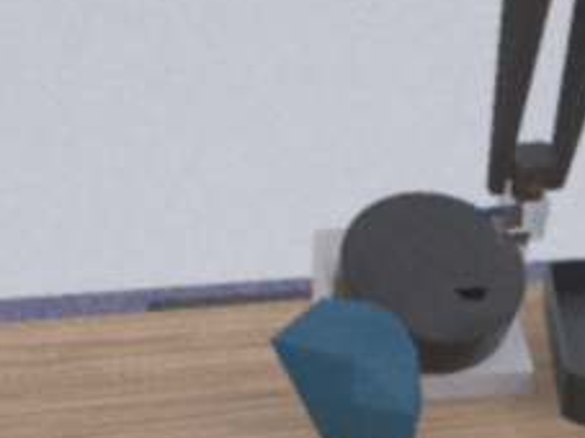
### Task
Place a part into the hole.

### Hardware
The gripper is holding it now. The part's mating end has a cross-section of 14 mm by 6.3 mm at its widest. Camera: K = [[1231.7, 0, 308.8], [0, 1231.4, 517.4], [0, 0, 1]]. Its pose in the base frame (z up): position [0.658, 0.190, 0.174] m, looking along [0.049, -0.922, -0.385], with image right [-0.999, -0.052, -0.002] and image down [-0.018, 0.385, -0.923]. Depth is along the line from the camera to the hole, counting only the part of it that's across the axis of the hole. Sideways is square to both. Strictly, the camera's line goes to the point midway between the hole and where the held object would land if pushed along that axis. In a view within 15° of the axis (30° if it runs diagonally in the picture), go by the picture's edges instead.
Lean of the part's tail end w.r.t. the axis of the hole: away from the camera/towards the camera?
Away
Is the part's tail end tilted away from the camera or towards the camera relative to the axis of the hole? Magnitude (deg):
Away, 8 degrees
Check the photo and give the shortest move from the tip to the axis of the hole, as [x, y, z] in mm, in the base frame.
[11.2, 2.5, 0.4]
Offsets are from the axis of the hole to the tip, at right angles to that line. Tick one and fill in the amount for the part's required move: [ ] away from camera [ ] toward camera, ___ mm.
Toward camera, 5 mm
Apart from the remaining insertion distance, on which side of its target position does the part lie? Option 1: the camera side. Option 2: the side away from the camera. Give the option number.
2
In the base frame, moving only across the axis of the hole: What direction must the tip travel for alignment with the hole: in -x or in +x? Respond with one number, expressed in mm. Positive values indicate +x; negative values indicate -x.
+11
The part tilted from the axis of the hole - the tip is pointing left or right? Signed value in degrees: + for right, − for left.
+9
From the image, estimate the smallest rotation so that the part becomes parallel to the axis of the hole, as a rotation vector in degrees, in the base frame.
[-11, -6, 2]
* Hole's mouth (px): (472, 293)
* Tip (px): (511, 261)
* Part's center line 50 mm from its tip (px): (532, 158)
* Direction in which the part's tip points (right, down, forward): [-0.03, 0.63, 0.78]
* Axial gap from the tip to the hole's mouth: 21 mm
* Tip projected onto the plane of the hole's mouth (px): (498, 293)
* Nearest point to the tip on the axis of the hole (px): (484, 261)
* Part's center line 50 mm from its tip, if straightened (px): (547, 176)
